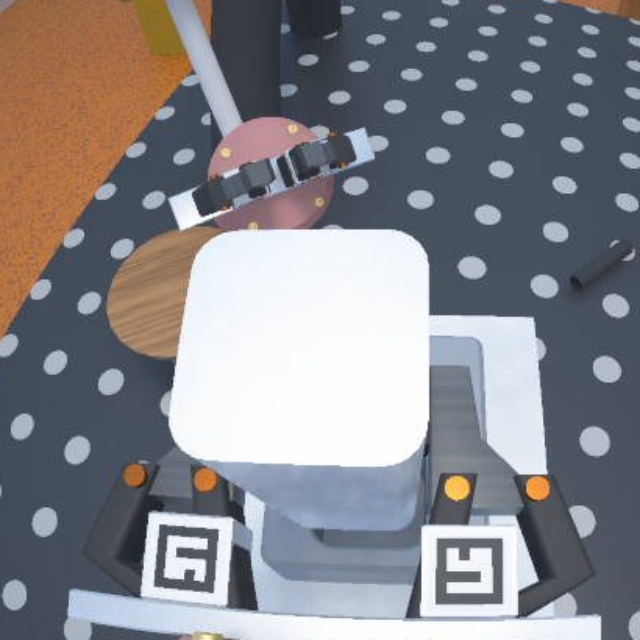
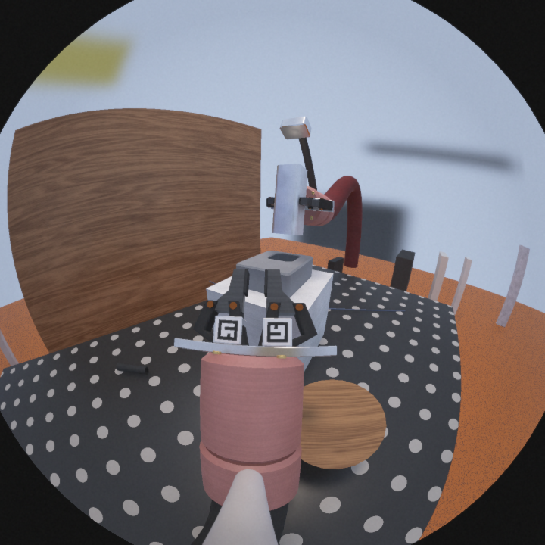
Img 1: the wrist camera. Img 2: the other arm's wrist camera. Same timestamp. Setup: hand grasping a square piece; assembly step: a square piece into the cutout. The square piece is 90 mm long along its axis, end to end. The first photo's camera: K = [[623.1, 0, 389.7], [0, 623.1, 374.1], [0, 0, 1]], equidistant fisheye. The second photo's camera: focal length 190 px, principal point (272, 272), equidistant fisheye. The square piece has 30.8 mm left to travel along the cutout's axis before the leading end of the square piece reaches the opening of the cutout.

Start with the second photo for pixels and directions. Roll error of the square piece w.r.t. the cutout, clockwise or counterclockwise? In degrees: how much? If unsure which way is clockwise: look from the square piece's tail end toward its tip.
0°
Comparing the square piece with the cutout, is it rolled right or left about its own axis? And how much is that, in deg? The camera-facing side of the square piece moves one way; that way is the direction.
0°
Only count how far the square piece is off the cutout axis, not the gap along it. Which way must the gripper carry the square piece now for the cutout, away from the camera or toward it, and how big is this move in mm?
Toward the camera, 0.9 mm.
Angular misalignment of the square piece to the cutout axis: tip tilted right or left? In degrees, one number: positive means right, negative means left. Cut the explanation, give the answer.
-3
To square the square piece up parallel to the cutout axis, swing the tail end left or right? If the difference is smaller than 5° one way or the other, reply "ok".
ok
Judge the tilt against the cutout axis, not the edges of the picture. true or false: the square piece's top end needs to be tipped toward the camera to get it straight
true
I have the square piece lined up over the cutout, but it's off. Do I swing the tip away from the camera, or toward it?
Away from the camera.
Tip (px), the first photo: (353, 467)
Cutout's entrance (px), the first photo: (370, 491)
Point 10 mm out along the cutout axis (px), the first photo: (368, 482)
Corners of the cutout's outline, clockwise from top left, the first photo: (318, 438), (427, 440), (426, 548), (310, 544)
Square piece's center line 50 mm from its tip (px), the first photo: (333, 418)
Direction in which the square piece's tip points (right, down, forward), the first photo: [0.02, 0.33, 0.94]
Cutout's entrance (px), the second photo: (284, 256)
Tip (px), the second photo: (287, 234)
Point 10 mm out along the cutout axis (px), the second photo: (284, 249)
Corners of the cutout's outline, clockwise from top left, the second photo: (266, 257), (278, 252), (301, 255), (290, 262)
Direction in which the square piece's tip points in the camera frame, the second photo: [-0.08, 0.97, 0.22]
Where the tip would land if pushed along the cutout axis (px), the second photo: (286, 256)
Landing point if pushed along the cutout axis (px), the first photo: (360, 498)
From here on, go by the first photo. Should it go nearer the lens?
No
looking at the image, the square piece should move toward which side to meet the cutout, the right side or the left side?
the right side
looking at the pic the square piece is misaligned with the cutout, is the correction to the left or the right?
to the right
